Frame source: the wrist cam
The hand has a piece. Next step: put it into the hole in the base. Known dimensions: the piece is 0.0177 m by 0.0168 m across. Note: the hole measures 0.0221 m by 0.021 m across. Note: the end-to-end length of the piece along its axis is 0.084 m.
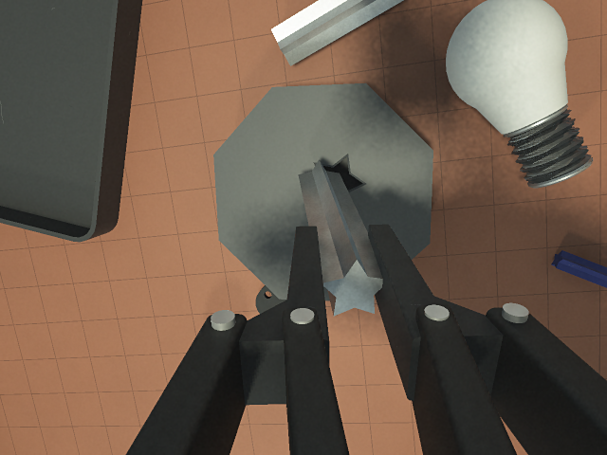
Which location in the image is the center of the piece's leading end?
[318, 180]
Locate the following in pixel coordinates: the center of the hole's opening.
[336, 181]
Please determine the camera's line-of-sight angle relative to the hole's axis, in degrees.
7°
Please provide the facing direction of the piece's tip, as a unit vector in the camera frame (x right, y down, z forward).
[-0.08, -0.43, 0.90]
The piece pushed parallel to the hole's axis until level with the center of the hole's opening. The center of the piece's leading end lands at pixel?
[320, 179]
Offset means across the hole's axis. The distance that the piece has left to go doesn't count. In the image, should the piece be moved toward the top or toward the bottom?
Bottom
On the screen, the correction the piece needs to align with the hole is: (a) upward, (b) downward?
(b) downward
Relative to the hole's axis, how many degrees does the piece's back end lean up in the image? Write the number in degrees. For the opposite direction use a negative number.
-14
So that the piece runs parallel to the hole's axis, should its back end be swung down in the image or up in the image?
Up
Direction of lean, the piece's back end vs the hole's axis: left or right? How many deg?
Right, 13°
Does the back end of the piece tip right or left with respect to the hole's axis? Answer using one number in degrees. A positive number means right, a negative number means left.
13
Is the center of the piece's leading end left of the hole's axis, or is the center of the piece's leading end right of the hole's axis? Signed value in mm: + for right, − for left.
-7.2
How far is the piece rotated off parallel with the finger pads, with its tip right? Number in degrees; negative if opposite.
-4
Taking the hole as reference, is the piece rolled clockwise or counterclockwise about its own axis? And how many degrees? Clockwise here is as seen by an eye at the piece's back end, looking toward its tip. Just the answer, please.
Counterclockwise, 21°
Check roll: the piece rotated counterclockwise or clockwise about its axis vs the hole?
Counterclockwise
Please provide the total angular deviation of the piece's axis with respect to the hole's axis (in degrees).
19°
